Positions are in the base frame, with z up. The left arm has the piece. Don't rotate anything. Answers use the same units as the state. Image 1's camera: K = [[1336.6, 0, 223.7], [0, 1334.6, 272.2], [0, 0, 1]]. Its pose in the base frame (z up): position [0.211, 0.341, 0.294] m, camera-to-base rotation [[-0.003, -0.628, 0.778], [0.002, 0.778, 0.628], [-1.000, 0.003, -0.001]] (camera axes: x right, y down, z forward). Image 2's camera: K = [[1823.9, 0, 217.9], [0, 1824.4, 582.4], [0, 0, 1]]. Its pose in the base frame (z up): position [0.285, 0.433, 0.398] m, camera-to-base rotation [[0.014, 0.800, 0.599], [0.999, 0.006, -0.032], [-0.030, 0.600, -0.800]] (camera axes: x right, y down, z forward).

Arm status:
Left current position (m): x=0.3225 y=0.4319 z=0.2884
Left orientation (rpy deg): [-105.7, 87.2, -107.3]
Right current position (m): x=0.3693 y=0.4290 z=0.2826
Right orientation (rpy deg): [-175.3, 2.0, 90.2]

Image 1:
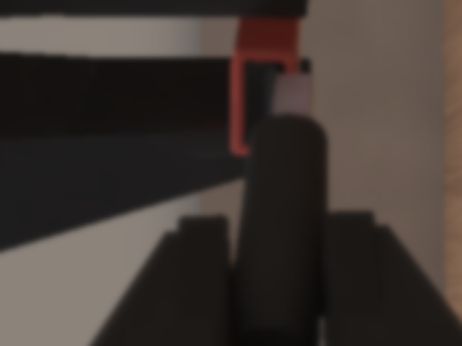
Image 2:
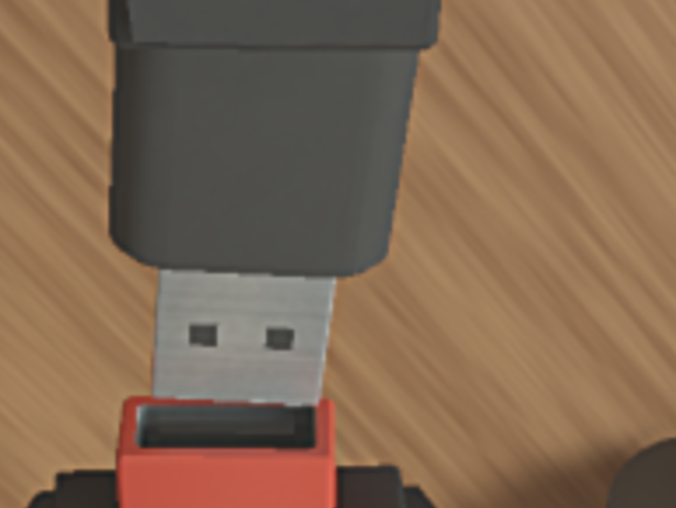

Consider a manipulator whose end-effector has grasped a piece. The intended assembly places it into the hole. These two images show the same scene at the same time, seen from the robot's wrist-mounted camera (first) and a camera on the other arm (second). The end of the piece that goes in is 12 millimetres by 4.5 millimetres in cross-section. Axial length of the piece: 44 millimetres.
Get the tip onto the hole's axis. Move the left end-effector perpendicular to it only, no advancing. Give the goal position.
x=0.3228 y=0.4314 z=0.2925
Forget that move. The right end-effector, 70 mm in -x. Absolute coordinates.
x=0.2993 y=0.4290 z=0.2826
